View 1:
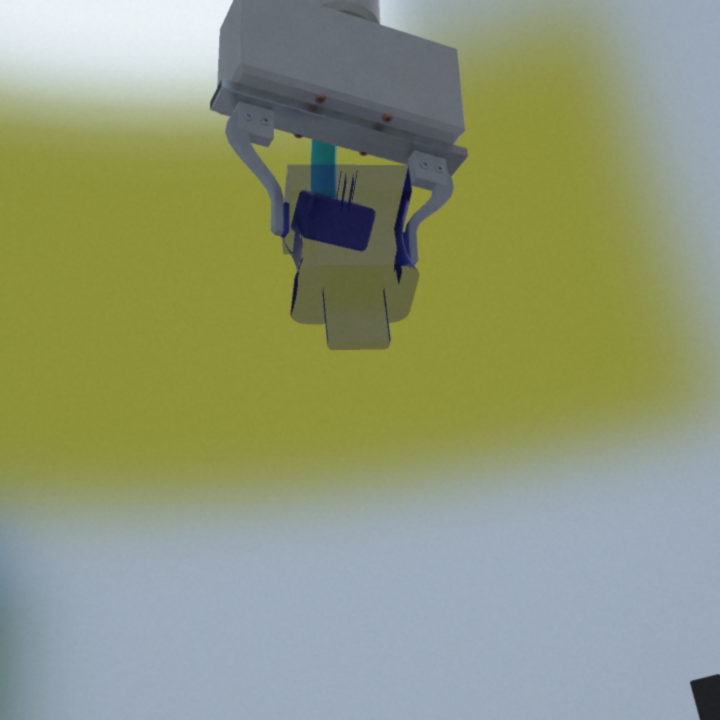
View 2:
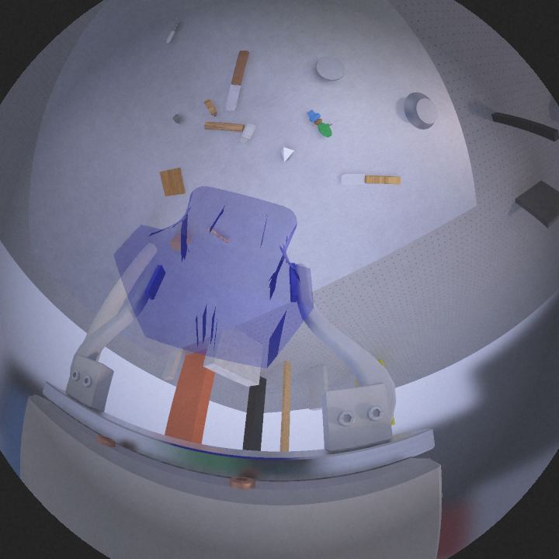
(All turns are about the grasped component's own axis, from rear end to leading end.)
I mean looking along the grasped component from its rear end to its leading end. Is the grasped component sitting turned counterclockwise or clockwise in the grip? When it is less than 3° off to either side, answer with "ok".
Clockwise

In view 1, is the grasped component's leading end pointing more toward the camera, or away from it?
Toward

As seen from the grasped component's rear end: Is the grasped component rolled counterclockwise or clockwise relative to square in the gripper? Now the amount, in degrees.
Clockwise, 18°

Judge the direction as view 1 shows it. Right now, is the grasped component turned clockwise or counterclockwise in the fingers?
Counterclockwise
